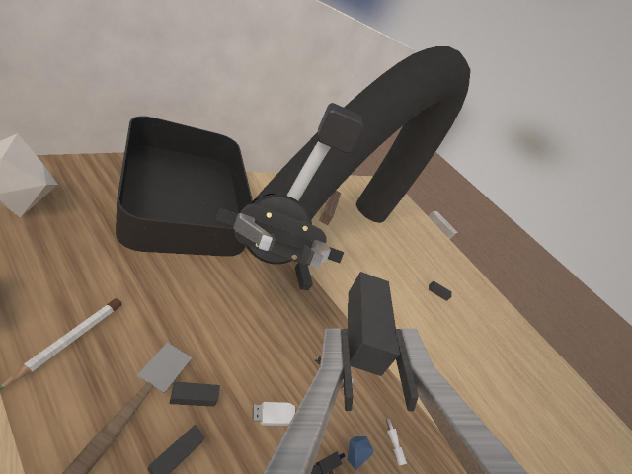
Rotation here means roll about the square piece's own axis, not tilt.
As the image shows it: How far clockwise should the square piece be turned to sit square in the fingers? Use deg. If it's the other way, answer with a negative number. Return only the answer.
-21

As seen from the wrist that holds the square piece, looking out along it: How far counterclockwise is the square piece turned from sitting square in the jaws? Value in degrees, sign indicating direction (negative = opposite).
-21

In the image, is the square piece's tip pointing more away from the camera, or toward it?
away
